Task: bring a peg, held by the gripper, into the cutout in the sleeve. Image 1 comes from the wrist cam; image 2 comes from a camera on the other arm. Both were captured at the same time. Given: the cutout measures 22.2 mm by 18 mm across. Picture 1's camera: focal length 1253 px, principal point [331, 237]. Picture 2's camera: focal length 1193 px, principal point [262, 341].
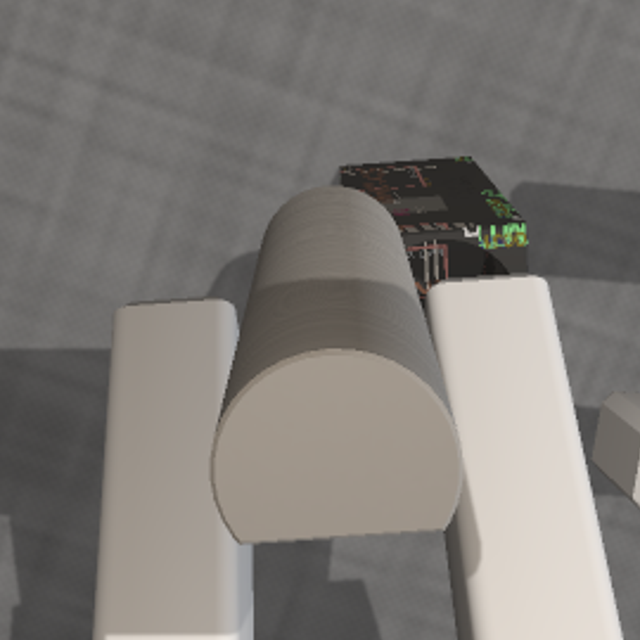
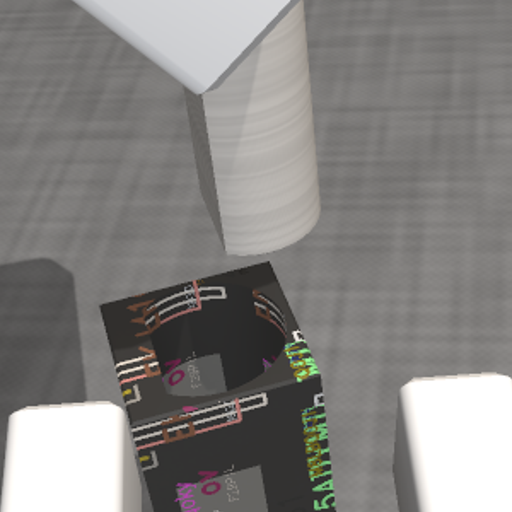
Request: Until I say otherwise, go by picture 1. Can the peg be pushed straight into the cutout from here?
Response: No. Shift the peg 16.0 mm to the right and 10.2 mm toward the bottom of the picture. Then guide it straight in.
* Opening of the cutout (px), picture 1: [443, 314]
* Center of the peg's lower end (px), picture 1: [332, 255]
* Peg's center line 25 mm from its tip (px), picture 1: [333, 302]
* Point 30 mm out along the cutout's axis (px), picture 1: [470, 384]
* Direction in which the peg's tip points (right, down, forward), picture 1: [0.00, -0.20, 0.98]
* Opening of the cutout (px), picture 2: [204, 336]
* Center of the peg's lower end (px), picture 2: [251, 215]
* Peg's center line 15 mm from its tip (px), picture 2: [239, 122]
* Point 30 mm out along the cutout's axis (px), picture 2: [166, 147]
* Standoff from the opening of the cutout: 6.2 mm
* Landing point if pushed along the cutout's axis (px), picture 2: [256, 249]
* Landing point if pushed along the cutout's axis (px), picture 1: [331, 245]
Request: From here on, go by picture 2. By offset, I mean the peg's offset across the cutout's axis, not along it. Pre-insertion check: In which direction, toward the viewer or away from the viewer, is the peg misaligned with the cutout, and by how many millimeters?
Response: Away from the viewer, 16.6 mm
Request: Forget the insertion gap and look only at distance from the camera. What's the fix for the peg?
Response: Move it toward the camera.
